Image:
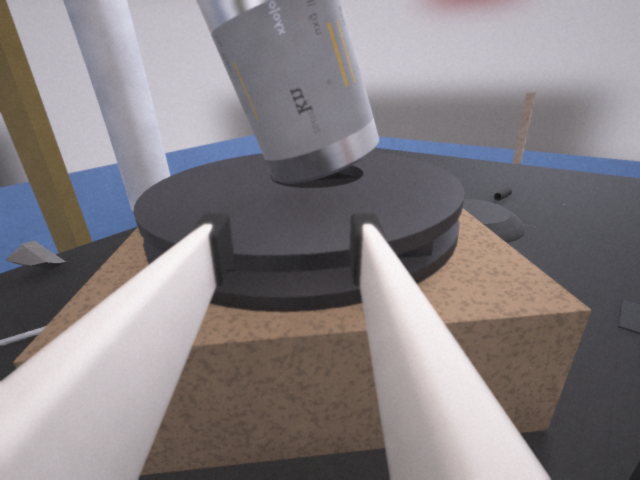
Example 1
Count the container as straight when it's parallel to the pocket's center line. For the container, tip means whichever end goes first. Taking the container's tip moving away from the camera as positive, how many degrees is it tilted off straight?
1.5°
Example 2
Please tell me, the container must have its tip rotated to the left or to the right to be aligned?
To the left.
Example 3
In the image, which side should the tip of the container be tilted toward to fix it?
Left
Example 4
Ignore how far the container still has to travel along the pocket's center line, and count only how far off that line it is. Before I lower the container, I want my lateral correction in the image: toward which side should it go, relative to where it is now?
The left.
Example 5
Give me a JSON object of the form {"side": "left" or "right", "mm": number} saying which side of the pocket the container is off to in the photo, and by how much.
{"side": "right", "mm": 5.8}
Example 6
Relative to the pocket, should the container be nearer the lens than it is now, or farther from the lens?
Farther
